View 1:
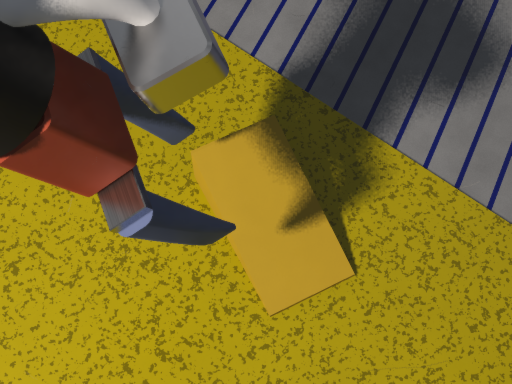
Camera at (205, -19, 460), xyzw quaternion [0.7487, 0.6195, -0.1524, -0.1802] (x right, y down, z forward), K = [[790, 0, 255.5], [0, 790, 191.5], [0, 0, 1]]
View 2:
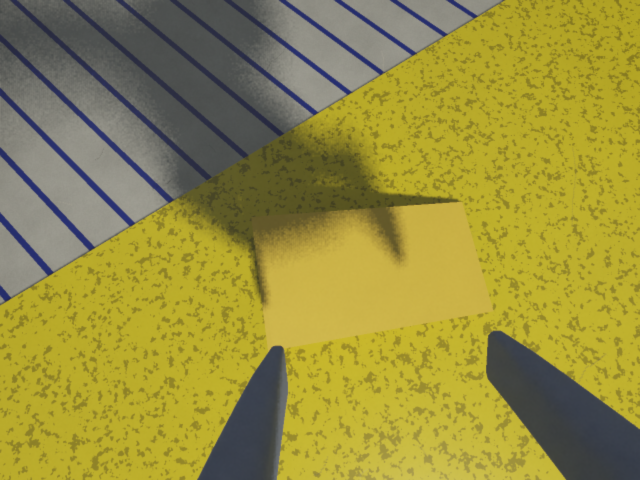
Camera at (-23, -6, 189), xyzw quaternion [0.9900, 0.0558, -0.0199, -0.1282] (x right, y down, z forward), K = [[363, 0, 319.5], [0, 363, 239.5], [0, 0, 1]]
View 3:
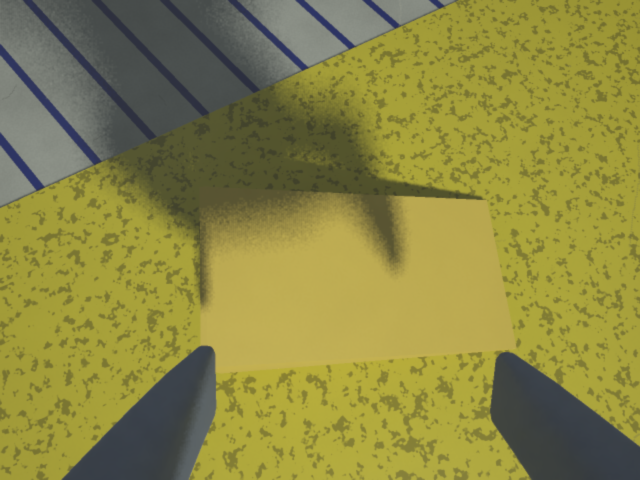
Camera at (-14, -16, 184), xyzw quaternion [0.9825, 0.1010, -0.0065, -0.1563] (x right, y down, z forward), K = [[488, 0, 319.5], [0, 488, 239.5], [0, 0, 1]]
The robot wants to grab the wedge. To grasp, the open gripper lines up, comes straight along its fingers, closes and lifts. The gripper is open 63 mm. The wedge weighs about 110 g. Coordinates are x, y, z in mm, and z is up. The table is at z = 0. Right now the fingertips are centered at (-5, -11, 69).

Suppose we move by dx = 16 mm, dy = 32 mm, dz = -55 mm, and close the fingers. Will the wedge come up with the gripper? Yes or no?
No
